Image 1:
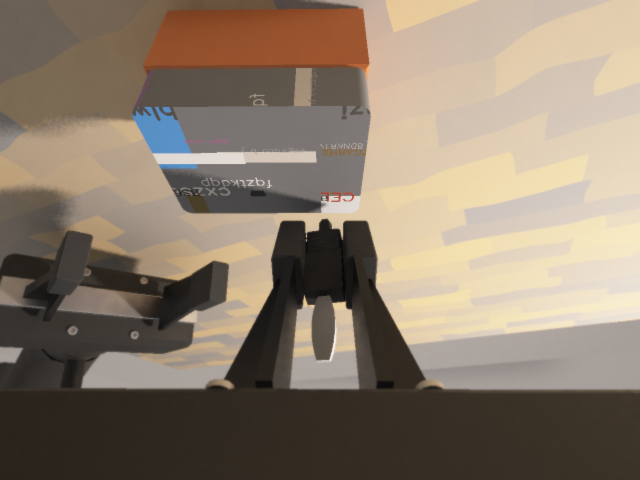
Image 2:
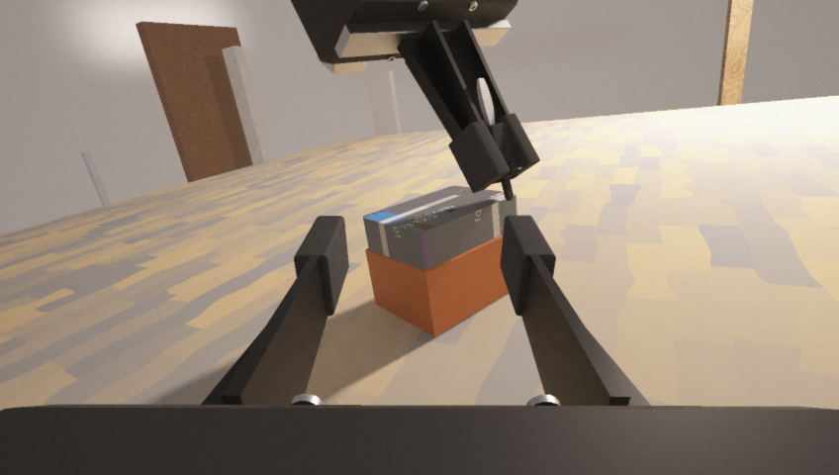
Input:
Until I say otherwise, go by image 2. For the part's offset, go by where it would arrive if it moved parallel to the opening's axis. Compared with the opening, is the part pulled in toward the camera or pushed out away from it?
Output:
Pushed out
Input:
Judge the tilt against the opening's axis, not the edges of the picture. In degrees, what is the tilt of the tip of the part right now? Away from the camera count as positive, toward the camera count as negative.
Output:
-8°
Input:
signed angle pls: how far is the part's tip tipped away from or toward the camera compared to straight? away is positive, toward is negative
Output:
-8°
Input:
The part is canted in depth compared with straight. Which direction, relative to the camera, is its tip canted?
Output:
Toward the camera
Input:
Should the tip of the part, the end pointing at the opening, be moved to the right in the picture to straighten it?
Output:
No
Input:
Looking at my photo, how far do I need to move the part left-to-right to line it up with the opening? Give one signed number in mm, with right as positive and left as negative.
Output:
-30 mm
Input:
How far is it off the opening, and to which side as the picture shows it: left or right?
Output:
30 mm to the right
